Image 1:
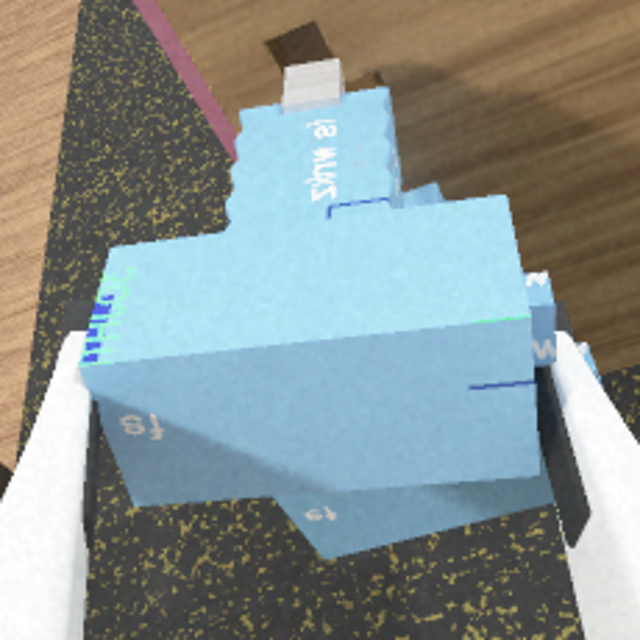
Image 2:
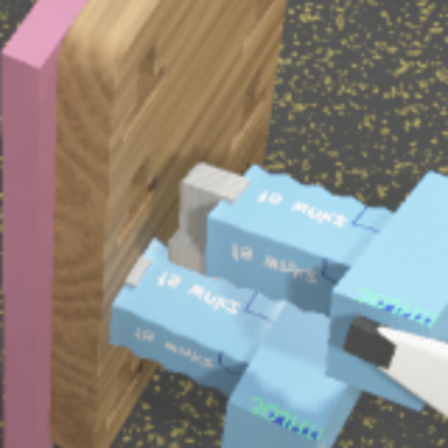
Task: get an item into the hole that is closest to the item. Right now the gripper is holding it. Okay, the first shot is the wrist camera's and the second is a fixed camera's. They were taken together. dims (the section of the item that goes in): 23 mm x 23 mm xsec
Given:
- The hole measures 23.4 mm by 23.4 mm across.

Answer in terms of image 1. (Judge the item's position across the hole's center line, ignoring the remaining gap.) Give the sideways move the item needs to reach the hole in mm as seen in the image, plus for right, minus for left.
-0.9 mm

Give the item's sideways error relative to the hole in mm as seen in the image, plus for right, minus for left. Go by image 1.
+0.9 mm

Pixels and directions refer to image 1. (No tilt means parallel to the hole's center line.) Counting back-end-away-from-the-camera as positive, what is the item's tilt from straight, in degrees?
-9 degrees

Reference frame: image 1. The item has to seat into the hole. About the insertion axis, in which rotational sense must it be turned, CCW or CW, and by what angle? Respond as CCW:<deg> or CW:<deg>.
CCW:13

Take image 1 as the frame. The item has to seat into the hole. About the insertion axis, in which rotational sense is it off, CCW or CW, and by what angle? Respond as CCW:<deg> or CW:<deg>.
CW:13

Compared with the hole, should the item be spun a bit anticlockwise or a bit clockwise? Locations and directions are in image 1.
anticlockwise

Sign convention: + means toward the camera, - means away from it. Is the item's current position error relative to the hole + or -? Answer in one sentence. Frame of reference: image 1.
The error is +.

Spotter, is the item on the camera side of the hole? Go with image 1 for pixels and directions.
Yes

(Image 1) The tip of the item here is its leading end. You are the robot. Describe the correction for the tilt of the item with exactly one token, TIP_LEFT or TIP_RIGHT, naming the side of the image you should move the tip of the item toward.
TIP_LEFT
